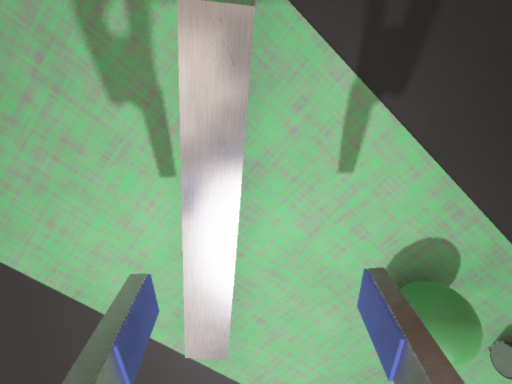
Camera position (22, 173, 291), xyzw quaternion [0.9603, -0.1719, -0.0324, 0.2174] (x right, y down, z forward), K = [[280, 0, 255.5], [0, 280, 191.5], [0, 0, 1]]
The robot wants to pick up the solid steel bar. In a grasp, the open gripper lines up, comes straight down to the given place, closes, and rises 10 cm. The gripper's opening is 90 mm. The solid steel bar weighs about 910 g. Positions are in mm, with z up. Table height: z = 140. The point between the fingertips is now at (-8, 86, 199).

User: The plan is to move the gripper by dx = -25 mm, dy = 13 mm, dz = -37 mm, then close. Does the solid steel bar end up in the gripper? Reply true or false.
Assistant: false

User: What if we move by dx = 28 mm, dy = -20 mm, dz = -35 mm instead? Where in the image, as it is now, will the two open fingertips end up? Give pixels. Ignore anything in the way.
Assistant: (235, 256) and (393, 252)

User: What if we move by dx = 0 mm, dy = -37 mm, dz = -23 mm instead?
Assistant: (200, 308) and (358, 304)

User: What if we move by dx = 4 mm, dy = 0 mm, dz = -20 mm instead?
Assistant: (175, 260) and (353, 255)
